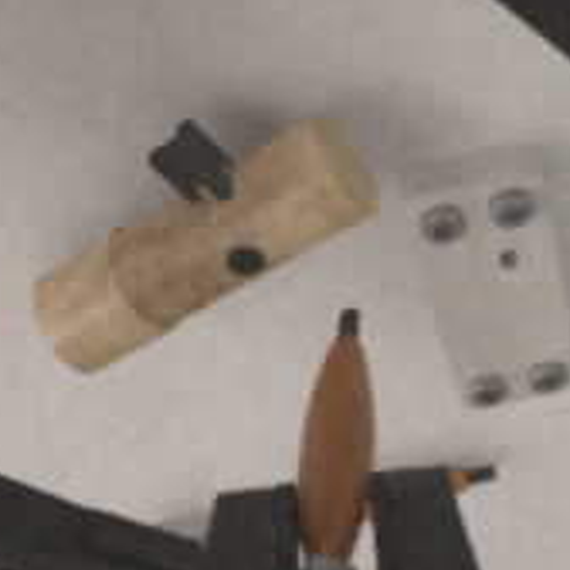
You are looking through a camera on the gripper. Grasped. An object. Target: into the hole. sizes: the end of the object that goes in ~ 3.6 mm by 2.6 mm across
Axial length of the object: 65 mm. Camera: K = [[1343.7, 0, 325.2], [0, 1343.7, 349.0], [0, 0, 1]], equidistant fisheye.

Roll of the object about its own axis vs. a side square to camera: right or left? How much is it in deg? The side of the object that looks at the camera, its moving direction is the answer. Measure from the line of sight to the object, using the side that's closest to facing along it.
Can't tell exactly from this view: probably between 16° left and 31° right. A closer look or another angle would help.
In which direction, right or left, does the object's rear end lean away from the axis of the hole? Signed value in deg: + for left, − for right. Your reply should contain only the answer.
9
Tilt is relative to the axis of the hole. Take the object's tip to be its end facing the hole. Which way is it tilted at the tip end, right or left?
right
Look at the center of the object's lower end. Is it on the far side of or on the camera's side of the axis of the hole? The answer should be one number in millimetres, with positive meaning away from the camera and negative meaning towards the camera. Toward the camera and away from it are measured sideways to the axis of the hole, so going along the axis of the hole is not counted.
-20.7
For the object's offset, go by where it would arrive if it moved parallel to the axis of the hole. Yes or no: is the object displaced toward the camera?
Yes
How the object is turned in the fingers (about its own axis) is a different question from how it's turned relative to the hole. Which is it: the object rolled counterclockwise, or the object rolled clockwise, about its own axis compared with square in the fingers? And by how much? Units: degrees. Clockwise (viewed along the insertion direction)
Hard to tell from this view: probably between 35° clockwise and 12° counterclockwise. A closer look or another angle would help.
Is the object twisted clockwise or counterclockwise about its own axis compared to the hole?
Clockwise
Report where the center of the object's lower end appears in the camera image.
[349, 316]
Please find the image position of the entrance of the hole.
[509, 259]
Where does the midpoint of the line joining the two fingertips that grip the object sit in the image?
[334, 494]
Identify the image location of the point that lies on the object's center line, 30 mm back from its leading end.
[331, 517]
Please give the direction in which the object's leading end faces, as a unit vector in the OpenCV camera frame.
[0.08, -0.75, 0.65]
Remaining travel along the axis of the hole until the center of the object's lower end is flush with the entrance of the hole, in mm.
25.5 mm
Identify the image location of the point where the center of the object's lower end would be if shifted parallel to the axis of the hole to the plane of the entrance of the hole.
[334, 183]
